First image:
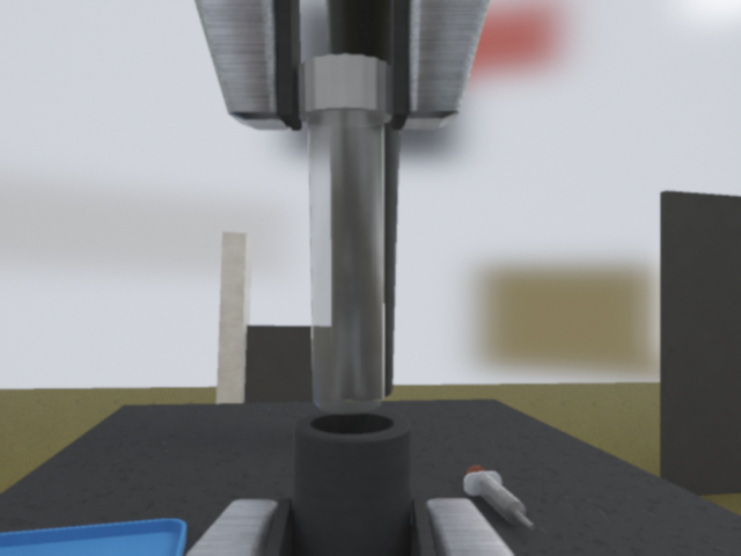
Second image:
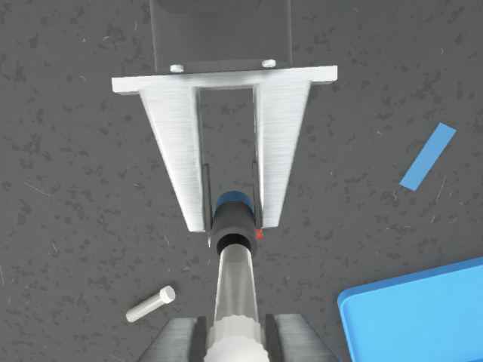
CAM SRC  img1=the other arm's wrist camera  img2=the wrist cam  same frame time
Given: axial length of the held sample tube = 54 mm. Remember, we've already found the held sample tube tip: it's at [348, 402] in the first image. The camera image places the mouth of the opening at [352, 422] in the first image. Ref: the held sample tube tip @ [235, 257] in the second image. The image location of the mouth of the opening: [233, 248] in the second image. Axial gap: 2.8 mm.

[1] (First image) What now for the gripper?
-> Swing the held sample tube's back end 8° away from the viewer, pivoting on its tip. Shift the held sample tube 0.6 mm to the right and 2.3 mm toward the viewer. Then slide it straight in.
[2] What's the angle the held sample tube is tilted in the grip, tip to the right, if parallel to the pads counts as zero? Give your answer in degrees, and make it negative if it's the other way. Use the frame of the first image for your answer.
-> 0
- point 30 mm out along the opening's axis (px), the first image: [352, 241]
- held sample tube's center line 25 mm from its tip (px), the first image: [347, 255]
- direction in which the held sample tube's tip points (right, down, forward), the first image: [0.01, 0.99, 0.11]
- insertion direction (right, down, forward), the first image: [0.00, 1.00, -0.04]
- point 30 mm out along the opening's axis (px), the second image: [233, 301]
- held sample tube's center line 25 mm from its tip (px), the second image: [236, 292]
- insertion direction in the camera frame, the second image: [-0.02, -0.36, 0.93]
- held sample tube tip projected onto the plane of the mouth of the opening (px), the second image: [235, 253]
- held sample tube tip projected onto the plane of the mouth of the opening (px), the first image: [348, 419]
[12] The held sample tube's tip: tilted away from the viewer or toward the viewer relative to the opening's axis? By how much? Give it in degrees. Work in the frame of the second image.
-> 8° away
